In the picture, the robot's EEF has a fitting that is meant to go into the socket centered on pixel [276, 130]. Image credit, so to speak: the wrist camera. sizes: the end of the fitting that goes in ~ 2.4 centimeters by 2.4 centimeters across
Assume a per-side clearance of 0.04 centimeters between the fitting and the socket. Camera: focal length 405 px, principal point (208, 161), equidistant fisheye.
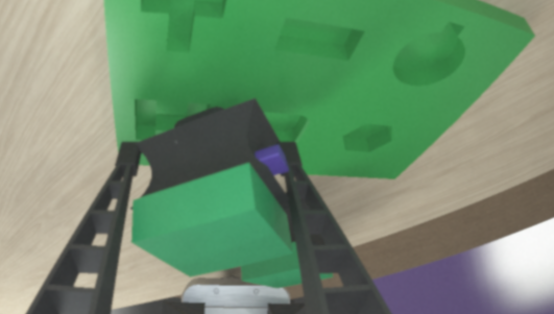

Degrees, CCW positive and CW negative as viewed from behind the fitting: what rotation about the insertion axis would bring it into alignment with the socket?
-34°
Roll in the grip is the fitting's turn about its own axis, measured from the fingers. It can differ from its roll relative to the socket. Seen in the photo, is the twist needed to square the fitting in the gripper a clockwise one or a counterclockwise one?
It's a clockwise twist.
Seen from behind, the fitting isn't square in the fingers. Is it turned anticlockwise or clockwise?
anticlockwise
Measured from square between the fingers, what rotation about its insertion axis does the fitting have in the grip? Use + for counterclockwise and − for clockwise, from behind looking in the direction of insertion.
26°
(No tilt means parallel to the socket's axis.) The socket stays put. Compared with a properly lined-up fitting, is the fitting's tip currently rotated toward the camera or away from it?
The tip is rotated 6° away from the camera.
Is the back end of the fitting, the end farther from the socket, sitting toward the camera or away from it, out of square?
Toward the camera
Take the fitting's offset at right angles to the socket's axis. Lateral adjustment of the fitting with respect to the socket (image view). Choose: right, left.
Right
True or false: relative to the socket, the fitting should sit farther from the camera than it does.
True
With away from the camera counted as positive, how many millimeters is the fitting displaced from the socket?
-9.8 mm
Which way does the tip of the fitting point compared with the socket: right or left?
Left
